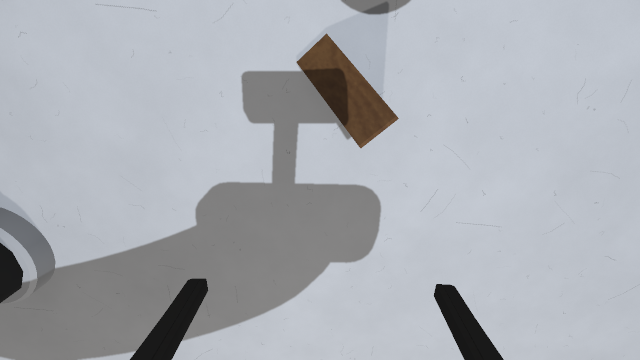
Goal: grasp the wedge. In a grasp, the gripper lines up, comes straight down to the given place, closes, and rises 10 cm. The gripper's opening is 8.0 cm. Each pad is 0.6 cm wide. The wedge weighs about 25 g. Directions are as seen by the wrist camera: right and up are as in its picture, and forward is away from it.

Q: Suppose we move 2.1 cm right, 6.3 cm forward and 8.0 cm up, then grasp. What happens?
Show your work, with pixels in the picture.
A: Open fingertips: [288, 105] and [426, 108]
Their height above the table: 3.7 cm
Way in: clear.
The fingers overlap it by 1.1 cm from their tips.
They meet a corner or a slope.
That's too steep for friction to hold.
Answer: It slips out of the fingers as they lift.
